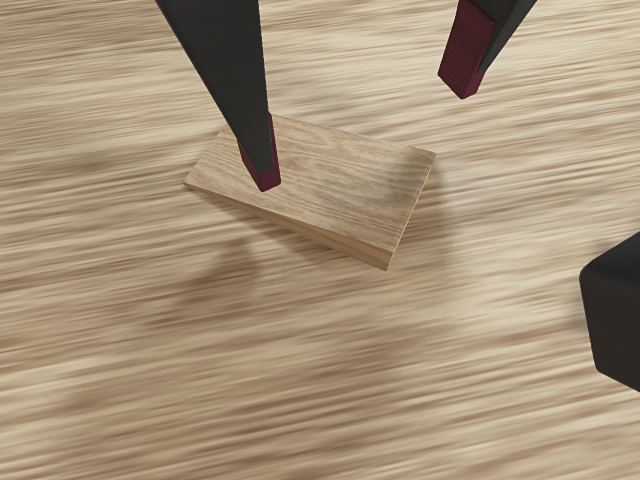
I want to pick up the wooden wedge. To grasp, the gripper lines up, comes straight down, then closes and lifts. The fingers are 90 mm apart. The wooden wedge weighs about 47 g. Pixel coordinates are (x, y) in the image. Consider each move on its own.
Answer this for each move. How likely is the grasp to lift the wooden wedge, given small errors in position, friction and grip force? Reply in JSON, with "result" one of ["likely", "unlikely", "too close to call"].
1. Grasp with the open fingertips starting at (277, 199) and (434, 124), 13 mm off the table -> {"result": "unlikely"}
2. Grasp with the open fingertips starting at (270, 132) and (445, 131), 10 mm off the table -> {"result": "unlikely"}
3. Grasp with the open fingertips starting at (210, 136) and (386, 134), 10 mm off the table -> {"result": "unlikely"}
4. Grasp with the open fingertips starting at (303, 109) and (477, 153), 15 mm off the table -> {"result": "unlikely"}
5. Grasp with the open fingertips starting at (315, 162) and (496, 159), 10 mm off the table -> {"result": "unlikely"}
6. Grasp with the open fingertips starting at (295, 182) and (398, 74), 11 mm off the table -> {"result": "unlikely"}
